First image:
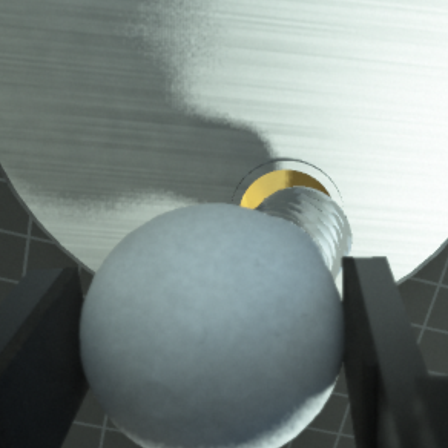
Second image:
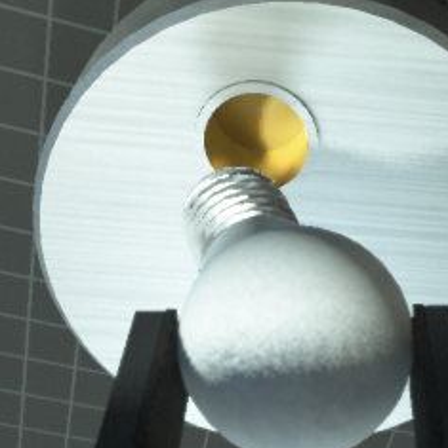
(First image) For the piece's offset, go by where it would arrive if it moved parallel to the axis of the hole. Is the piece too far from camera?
No
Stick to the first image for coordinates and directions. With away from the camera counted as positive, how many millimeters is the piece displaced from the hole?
-3 mm
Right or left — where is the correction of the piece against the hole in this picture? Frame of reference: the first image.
Left
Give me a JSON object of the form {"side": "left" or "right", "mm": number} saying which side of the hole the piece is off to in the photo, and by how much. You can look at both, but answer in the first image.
{"side": "right", "mm": 3}
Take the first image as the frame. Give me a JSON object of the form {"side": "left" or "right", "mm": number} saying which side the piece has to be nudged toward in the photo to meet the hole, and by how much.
{"side": "left", "mm": 3}
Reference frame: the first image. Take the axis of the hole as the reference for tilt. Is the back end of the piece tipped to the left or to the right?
left
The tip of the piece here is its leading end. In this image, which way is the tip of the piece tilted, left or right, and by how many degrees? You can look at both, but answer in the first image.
Right, 17.0 degrees
